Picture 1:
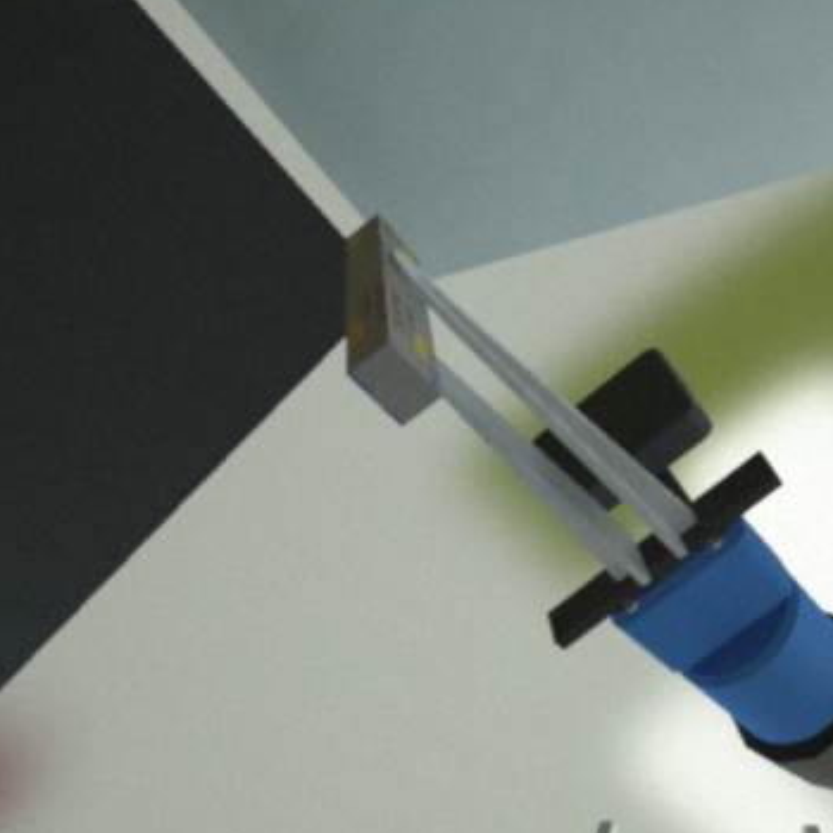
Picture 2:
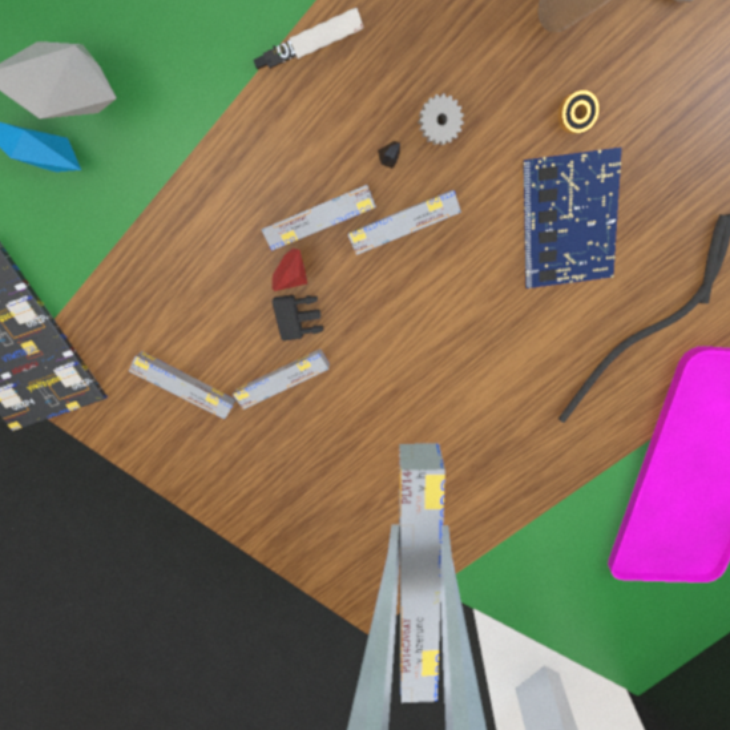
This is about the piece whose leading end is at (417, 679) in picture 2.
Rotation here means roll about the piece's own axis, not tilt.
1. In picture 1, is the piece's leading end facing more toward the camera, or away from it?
Toward
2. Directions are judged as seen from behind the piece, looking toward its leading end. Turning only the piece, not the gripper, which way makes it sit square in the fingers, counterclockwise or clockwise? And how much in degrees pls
Clockwise, 4 deg
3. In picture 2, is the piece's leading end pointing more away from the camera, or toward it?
Away
